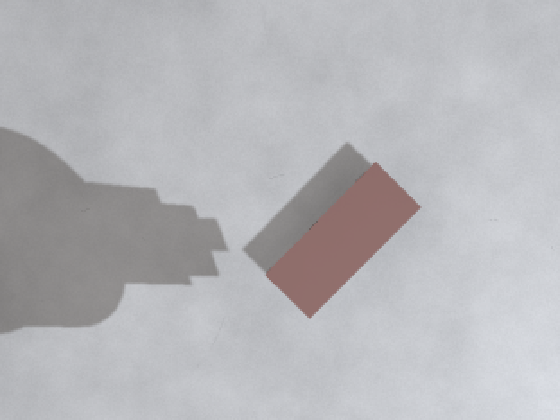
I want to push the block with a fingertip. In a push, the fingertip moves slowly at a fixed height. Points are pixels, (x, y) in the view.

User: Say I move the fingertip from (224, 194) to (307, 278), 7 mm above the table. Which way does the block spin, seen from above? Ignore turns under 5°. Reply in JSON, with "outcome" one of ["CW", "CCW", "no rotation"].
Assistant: {"outcome": "CCW"}
